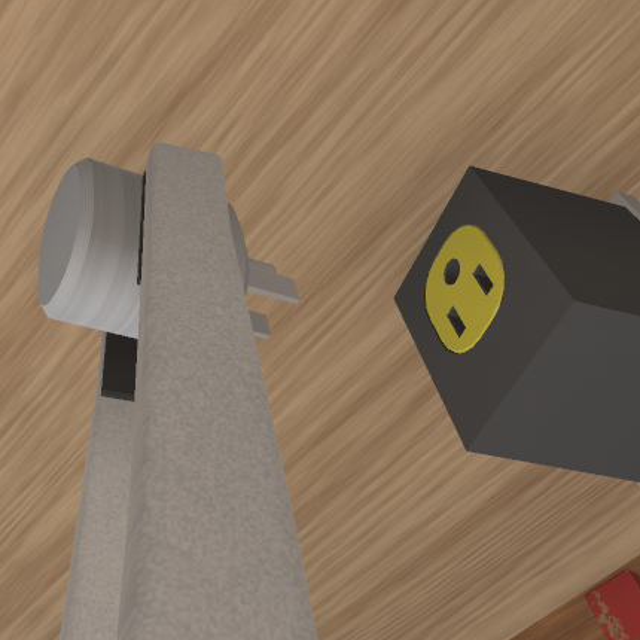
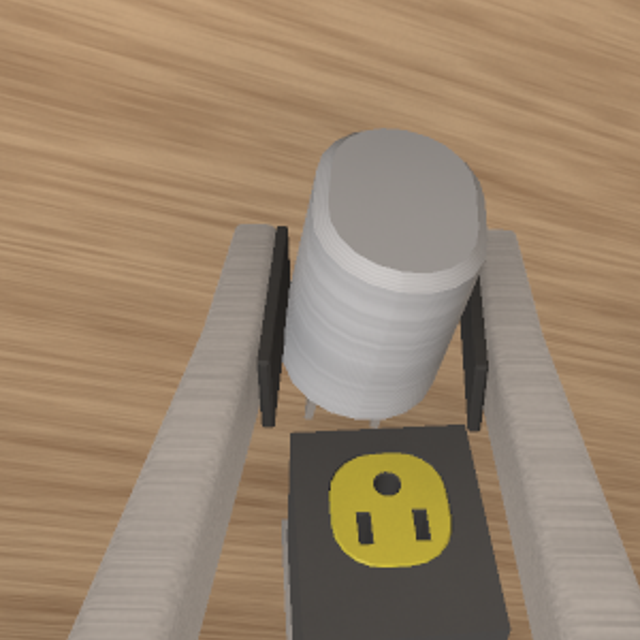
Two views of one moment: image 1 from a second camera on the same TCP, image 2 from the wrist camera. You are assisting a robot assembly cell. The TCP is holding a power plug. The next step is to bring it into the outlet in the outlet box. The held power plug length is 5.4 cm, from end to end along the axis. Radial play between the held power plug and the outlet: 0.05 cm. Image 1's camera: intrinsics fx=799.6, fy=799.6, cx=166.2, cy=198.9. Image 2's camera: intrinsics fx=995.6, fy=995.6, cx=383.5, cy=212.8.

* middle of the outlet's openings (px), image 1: x=460, y=286
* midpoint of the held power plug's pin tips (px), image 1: x=277, y=293
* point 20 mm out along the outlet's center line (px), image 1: x=384, y=269
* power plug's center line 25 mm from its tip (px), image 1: x=180, y=266
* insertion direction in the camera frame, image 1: [0.95, 0.22, 0.21]
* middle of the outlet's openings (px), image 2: x=390, y=506
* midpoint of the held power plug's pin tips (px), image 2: x=342, y=388
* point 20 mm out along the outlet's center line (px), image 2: x=398, y=452
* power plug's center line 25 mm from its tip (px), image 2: x=368, y=308
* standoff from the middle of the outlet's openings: 41.4 mm
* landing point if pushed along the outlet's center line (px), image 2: x=333, y=508
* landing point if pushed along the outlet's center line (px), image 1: x=435, y=327
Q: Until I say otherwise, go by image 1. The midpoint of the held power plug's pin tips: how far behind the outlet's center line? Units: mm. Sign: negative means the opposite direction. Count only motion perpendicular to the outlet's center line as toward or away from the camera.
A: 7.3
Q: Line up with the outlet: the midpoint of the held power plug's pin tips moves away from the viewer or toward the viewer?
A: toward
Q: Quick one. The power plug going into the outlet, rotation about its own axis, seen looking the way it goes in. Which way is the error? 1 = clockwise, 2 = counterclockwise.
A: 1
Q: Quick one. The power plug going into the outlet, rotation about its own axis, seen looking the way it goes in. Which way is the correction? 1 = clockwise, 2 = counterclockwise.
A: 2
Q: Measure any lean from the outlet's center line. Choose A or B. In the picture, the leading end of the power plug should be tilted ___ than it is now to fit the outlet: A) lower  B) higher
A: B
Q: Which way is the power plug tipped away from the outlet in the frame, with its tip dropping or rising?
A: dropping
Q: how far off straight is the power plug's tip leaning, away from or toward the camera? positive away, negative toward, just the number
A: +8°
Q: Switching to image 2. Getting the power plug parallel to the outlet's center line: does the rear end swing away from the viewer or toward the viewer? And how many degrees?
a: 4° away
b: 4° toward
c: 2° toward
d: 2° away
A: a
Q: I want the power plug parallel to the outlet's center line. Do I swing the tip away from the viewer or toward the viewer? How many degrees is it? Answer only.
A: 4° toward
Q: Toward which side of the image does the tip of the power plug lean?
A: Left
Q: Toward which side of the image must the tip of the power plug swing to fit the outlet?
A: Right
